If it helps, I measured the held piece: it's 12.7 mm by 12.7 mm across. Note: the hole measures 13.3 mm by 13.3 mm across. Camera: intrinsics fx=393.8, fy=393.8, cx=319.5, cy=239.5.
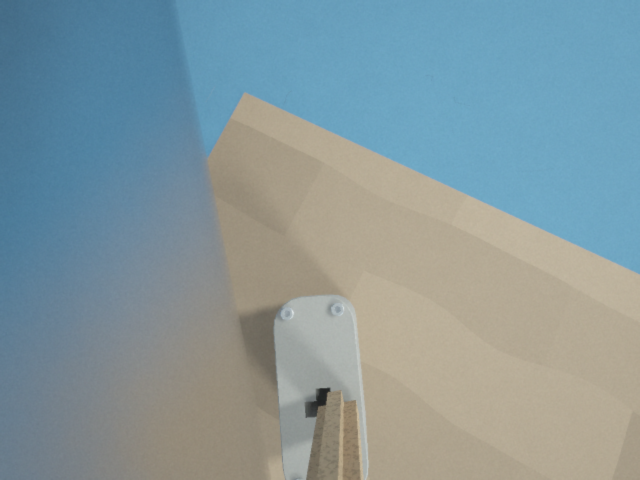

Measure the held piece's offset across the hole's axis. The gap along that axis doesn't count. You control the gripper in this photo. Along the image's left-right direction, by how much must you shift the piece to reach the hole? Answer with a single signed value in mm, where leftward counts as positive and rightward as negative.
+5 mm
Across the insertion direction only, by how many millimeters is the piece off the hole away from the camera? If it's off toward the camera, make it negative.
-1 mm
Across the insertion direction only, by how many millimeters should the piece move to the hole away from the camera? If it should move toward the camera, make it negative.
+1 mm
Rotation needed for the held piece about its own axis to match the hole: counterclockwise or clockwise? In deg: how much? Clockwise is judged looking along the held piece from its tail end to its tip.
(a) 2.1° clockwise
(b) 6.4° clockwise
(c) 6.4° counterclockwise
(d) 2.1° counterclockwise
b
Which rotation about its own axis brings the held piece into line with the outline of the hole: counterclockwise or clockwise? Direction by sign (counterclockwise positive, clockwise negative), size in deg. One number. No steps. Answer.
-6.4
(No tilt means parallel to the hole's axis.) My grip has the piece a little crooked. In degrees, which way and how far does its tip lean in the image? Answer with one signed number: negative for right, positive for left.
3.4°
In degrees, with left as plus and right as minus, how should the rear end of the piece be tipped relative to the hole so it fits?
+3.4°
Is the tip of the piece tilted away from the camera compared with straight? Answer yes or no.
no
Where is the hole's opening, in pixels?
(324, 408)
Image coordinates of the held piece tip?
(338, 410)
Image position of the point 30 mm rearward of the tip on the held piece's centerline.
(336, 459)
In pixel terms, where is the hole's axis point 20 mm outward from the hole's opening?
(318, 428)
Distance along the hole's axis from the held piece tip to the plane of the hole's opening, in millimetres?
2 mm
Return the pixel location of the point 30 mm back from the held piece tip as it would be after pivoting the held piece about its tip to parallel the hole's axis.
(332, 443)
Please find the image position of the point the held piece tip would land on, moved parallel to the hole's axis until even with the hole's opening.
(338, 408)
